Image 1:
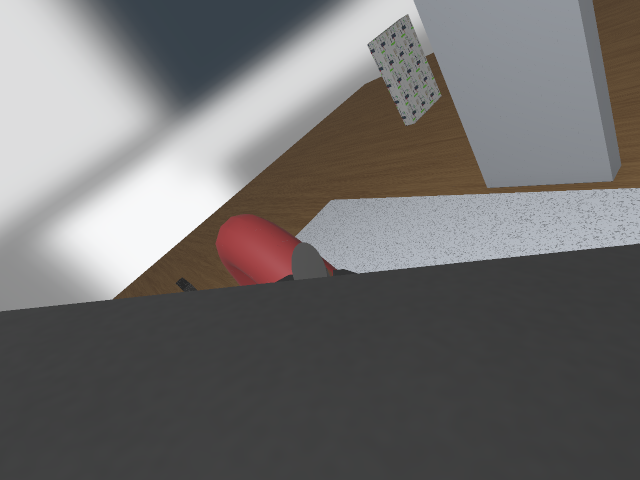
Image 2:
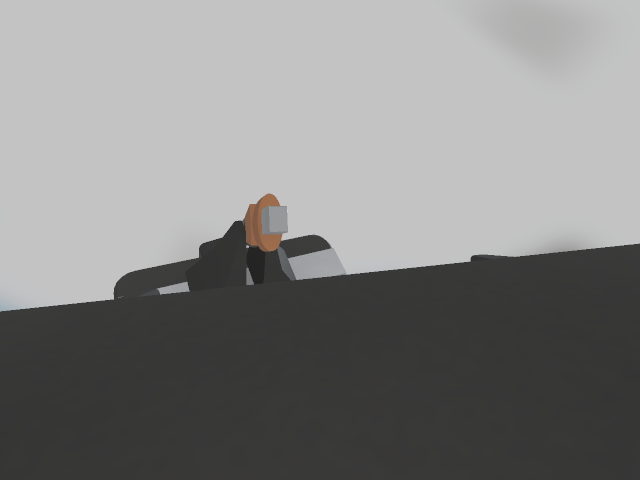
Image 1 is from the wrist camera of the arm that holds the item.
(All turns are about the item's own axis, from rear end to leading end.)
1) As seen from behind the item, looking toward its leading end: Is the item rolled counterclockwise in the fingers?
yes
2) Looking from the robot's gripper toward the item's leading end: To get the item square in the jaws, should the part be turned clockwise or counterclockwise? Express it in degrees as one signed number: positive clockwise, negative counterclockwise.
10
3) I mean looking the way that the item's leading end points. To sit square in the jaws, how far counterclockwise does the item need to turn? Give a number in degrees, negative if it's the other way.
-10
